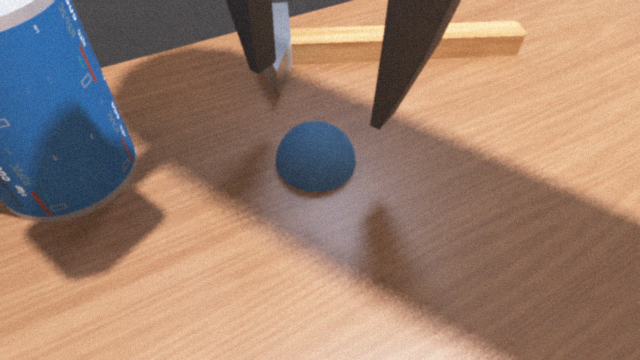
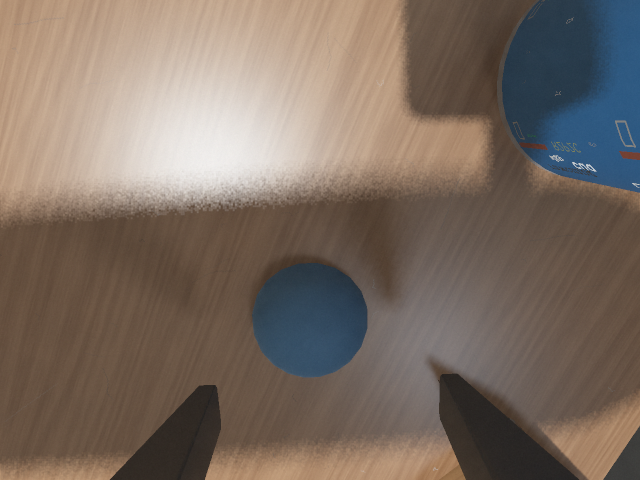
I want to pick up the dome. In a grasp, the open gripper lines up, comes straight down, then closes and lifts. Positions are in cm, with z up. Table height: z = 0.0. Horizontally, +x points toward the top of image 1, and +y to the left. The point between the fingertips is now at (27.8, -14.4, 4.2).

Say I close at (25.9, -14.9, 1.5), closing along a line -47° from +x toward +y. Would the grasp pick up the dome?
No
